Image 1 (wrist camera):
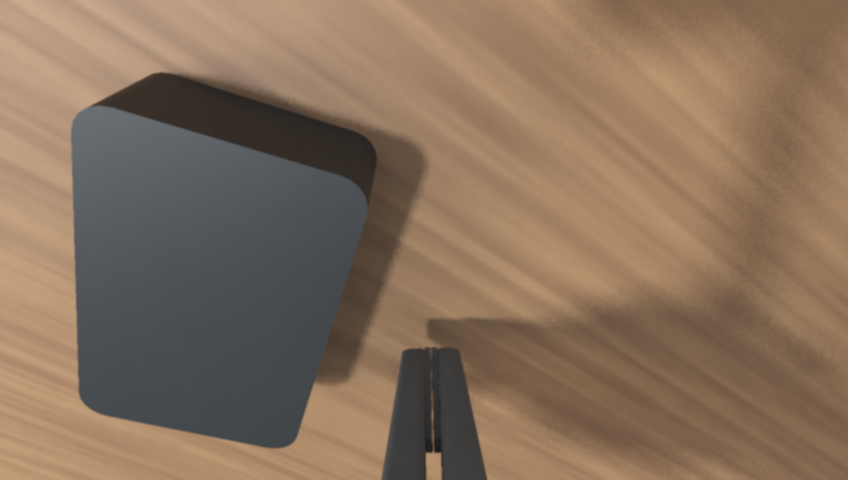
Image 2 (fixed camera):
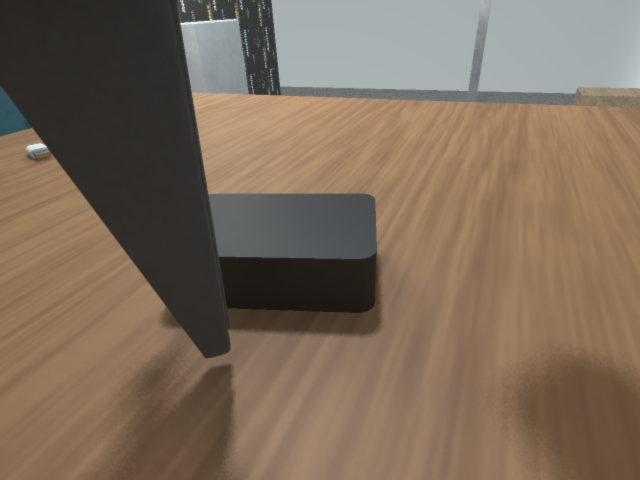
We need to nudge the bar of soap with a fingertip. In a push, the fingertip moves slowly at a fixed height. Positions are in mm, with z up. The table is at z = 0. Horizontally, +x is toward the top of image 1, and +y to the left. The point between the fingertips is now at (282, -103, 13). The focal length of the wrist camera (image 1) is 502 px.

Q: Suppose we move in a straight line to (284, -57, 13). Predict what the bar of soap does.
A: It slides, and turns clockwise by about 20° (seen from above).
